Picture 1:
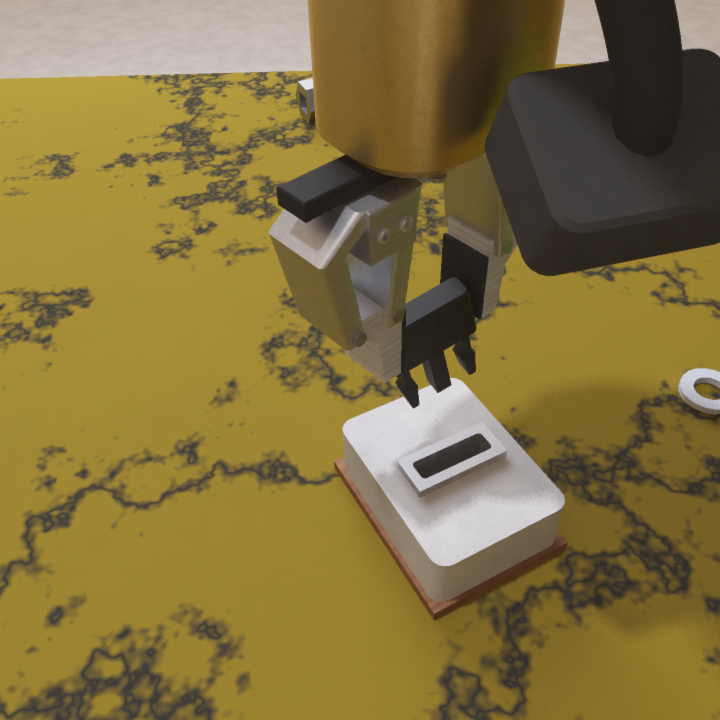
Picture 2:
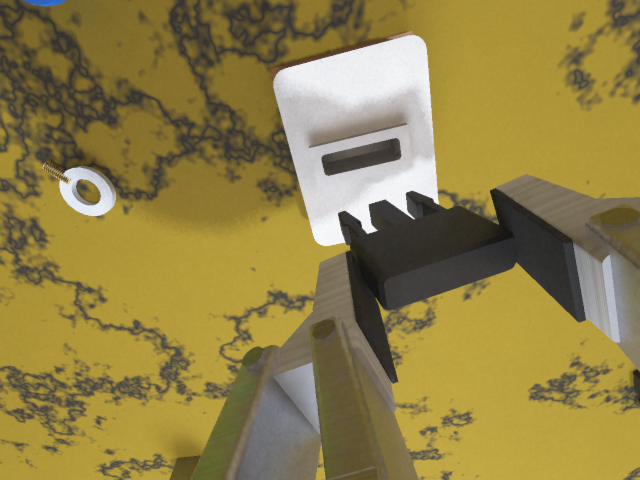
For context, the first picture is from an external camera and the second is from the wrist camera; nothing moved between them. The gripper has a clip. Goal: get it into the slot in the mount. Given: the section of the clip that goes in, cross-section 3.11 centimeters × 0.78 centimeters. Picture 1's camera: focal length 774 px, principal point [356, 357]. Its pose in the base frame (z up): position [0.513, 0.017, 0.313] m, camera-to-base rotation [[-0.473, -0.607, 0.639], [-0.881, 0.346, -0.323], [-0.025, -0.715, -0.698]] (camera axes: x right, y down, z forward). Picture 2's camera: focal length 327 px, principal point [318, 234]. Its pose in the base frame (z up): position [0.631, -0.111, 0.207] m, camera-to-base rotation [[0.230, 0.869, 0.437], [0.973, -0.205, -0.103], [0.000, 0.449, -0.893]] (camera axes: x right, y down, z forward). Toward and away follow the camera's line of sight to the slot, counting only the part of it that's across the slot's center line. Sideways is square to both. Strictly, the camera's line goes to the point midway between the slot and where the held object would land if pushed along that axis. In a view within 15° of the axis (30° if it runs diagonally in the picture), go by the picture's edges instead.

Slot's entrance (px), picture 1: [452, 455]
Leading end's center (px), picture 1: [439, 383]
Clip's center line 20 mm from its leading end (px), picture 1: [431, 350]
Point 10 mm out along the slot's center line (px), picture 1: [454, 439]
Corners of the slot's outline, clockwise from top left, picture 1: [410, 463], [479, 431], [493, 447], [423, 479]
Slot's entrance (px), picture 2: [361, 157]
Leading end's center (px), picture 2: [377, 211]
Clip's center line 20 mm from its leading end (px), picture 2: [404, 233]
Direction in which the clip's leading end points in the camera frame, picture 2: [-0.23, -0.39, 0.89]
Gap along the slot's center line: 30 mm
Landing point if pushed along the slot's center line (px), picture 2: [366, 184]
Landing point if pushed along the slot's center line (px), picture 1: [435, 435]

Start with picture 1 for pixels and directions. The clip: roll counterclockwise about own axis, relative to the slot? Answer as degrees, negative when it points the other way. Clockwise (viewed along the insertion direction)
-1

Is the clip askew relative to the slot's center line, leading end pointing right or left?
Right

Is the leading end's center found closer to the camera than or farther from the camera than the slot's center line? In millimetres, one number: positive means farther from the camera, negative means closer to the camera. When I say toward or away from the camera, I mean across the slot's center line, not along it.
10

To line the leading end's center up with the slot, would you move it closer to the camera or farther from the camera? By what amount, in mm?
10 mm closer

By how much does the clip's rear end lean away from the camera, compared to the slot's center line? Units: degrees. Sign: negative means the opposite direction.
-8

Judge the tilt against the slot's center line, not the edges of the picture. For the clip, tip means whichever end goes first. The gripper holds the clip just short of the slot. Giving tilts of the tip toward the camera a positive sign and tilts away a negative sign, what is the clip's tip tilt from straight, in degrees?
-8°

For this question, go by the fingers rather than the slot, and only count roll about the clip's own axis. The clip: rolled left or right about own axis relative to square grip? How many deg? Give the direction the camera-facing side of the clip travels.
15 degrees left
